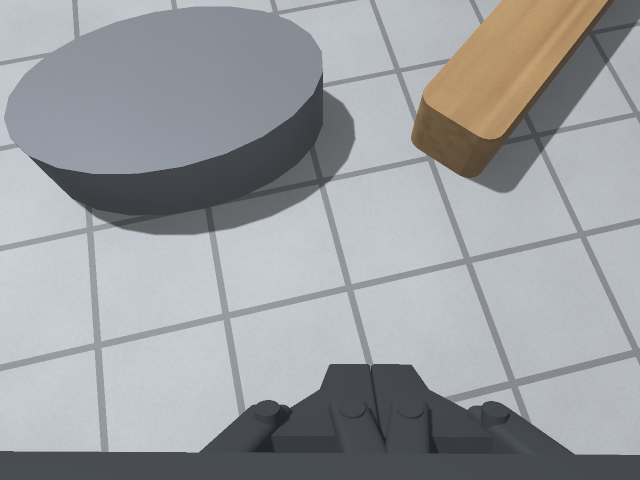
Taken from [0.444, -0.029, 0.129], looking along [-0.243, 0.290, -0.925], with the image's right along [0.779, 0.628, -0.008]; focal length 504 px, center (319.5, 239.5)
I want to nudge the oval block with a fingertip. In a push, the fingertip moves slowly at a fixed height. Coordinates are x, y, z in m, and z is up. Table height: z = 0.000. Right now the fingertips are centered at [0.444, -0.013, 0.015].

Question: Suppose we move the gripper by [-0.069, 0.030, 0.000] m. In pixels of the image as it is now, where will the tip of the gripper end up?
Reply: [230, 129]

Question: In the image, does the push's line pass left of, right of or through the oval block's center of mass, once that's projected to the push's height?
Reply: Right of it

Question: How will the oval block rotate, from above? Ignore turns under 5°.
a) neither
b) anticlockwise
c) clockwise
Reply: b
